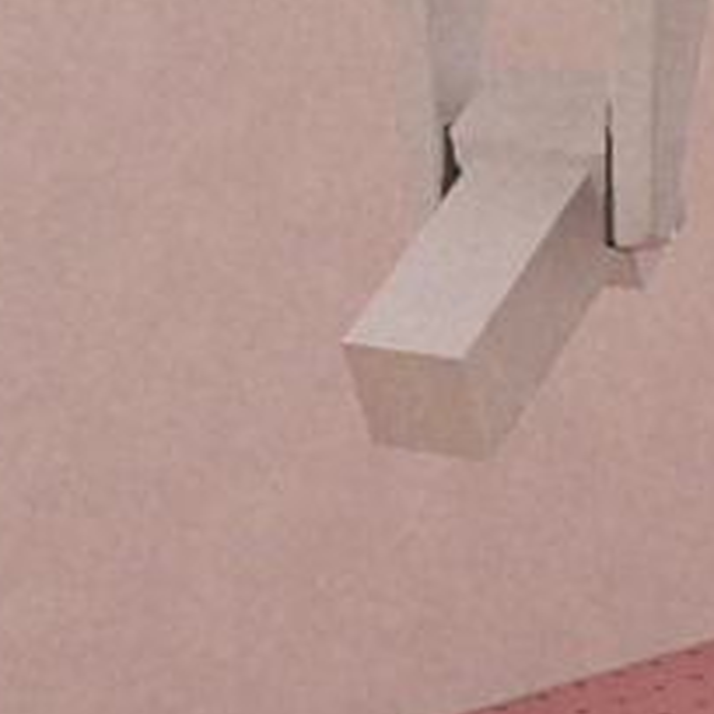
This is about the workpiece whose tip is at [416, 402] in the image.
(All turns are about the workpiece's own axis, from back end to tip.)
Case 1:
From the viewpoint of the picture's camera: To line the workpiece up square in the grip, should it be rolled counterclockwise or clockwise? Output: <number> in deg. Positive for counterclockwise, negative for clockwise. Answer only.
13.2
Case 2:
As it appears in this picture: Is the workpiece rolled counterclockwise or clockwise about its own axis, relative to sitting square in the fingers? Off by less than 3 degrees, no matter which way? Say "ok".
clockwise
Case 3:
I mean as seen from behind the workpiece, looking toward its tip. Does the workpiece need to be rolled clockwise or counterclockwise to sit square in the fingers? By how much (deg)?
clockwise, 13.2 degrees
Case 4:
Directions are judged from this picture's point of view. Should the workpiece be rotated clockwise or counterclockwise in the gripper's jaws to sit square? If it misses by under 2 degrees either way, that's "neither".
counterclockwise
